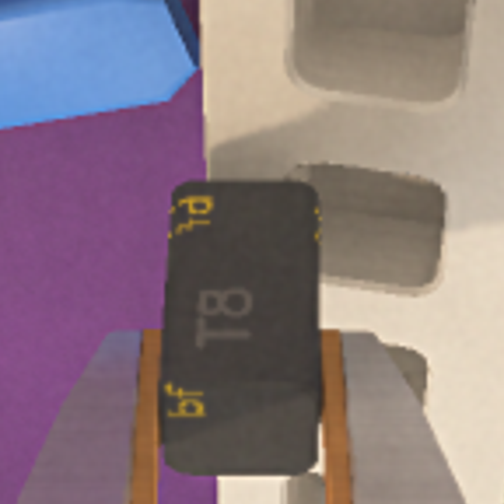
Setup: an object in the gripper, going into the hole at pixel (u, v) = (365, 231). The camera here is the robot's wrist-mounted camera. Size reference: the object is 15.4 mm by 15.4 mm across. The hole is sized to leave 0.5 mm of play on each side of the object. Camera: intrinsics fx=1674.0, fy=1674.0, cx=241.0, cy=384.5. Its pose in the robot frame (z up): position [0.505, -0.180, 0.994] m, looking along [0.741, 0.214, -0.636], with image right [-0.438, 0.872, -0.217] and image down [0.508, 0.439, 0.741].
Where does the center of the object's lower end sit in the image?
[246, 227]

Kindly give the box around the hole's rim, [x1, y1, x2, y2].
[288, 162, 447, 296]

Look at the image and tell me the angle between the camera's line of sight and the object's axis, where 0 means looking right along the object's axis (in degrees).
47 degrees

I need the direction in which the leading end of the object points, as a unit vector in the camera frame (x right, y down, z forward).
[0.03, -0.80, 0.60]

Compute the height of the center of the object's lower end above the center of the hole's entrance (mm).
1.9 mm

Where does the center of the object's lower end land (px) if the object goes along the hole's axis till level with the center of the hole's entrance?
[250, 215]

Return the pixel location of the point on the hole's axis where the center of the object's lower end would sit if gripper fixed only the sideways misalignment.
[362, 243]

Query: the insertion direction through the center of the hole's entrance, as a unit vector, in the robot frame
[0.00, 0.00, -1.00]

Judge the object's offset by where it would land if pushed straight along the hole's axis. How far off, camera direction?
2.4 mm too far from the camera.

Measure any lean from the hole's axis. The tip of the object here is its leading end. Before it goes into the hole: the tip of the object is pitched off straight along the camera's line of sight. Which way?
Toward the lens

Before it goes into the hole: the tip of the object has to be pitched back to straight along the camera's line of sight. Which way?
Away from the lens

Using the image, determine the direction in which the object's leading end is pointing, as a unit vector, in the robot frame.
[0.03, -0.20, -0.98]

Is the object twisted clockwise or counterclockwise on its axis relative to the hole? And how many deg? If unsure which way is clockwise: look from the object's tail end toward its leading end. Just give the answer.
0 degrees

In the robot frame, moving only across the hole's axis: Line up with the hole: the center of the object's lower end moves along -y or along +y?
+y

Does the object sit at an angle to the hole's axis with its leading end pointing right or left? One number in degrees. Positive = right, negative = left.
-11

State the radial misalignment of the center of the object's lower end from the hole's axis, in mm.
12.5 mm
